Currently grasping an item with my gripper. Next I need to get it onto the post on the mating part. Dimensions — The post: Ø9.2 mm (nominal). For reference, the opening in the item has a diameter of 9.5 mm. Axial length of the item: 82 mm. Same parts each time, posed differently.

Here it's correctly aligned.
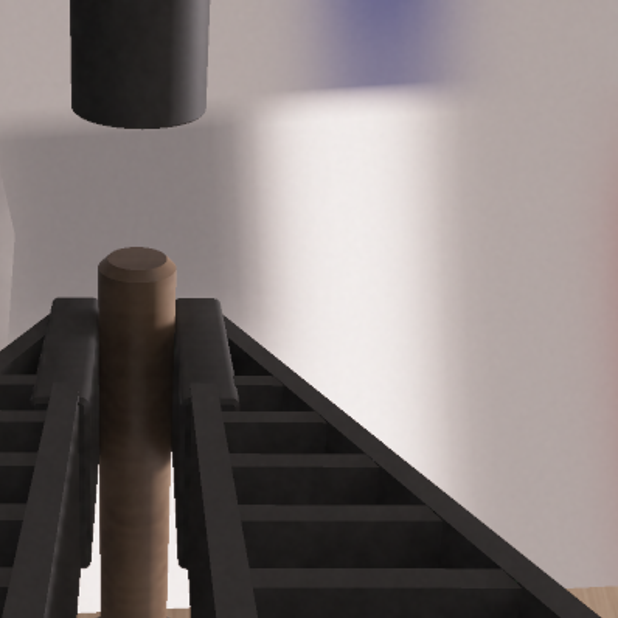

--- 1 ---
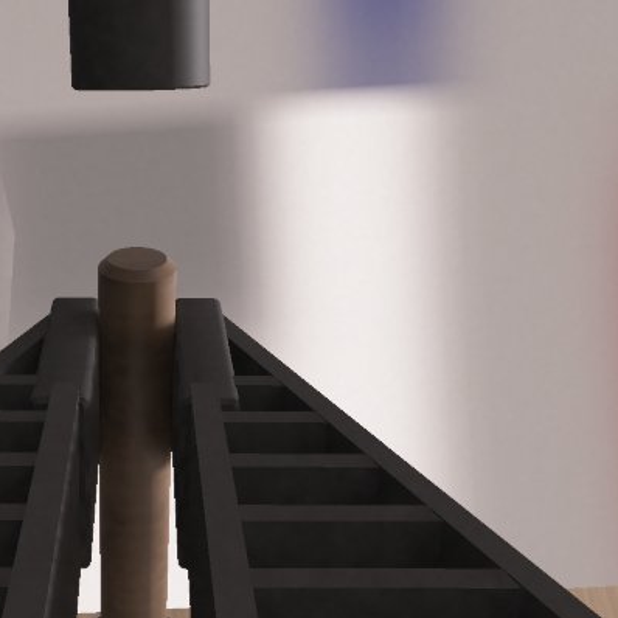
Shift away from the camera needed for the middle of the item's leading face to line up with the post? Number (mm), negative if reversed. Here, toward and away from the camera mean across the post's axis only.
2.8
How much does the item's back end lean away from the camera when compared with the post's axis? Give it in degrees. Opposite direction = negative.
13
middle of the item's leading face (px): [141, 88]
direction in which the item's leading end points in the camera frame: [0.02, 0.96, 0.29]
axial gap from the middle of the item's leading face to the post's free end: 20.7 mm

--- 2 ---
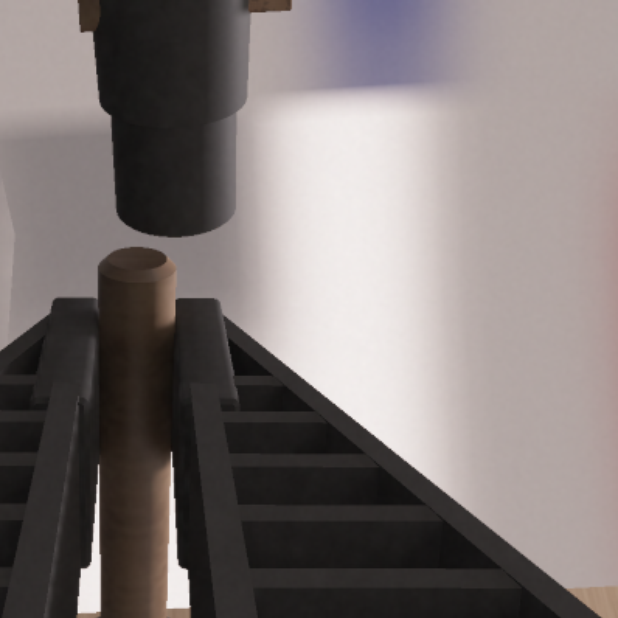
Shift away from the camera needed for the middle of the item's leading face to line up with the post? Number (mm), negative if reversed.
-10.8
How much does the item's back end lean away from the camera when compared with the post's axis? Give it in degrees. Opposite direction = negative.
-7
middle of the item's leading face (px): [176, 209]
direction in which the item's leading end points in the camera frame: [0.03, 0.80, 0.61]
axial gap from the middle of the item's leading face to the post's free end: 2.1 mm

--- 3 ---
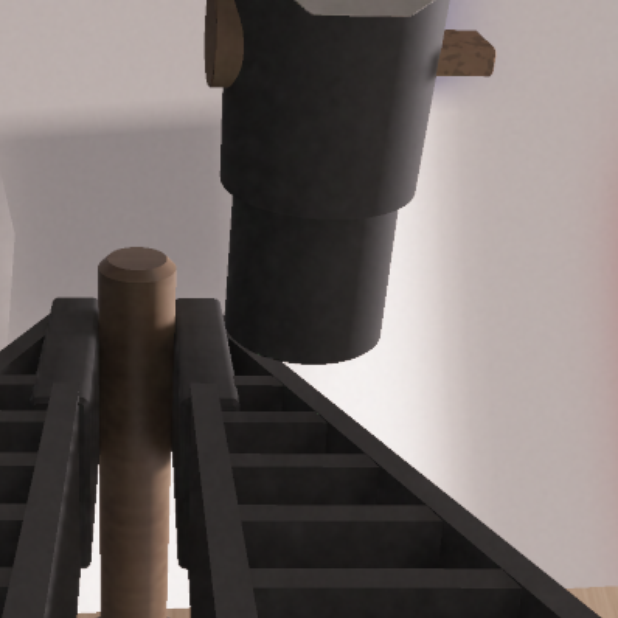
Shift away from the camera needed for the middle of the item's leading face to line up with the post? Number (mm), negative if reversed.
28.7
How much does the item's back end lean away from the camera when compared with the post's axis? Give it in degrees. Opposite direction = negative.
-2
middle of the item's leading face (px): [302, 328]
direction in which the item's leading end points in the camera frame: [-0.04, 0.85, 0.53]
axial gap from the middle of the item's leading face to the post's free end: 5.5 mm

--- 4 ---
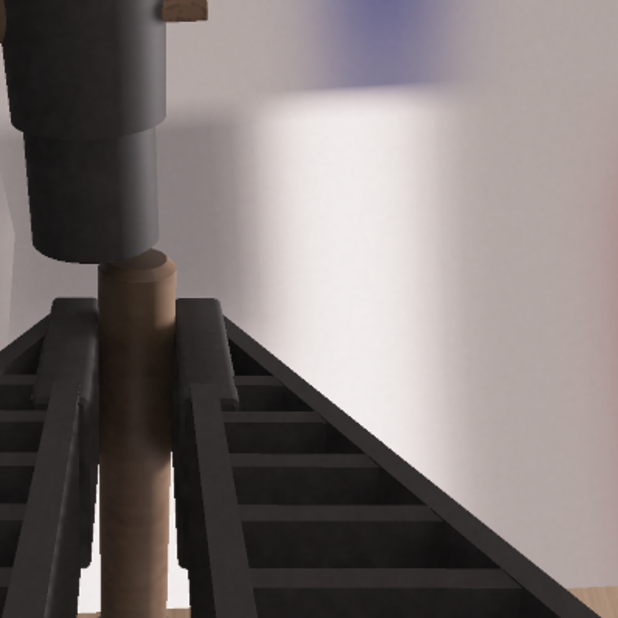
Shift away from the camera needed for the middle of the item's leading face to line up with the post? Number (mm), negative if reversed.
-0.9
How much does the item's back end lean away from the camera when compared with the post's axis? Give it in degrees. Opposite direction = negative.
1
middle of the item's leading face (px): [95, 240]
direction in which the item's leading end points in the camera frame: [0.03, 0.87, 0.49]
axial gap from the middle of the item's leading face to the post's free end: 1.8 mm

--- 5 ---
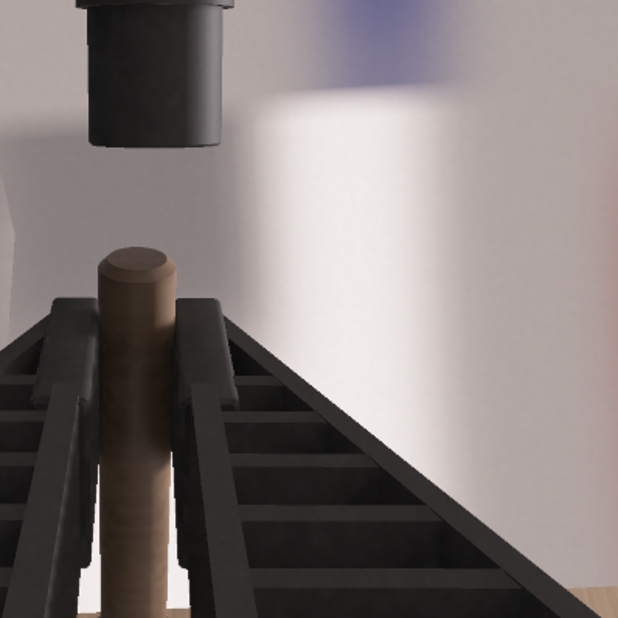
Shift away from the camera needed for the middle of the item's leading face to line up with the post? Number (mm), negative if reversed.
-0.1
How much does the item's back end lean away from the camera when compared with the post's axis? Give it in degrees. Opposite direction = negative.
15
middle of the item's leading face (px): [155, 144]
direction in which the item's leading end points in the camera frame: [0.00, 0.97, 0.26]
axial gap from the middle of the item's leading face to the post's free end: 13.6 mm
